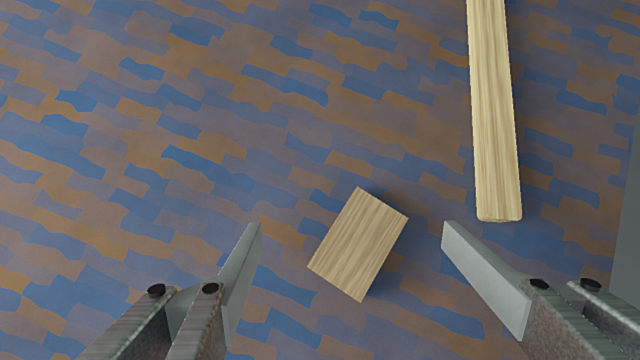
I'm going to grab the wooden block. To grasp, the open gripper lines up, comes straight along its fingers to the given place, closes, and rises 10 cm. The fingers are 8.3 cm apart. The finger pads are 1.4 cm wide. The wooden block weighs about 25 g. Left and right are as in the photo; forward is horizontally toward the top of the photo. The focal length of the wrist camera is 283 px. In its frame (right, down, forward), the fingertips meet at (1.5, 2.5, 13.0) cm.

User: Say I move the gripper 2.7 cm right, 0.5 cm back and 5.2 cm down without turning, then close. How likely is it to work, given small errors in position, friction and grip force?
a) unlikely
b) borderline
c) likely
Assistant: a
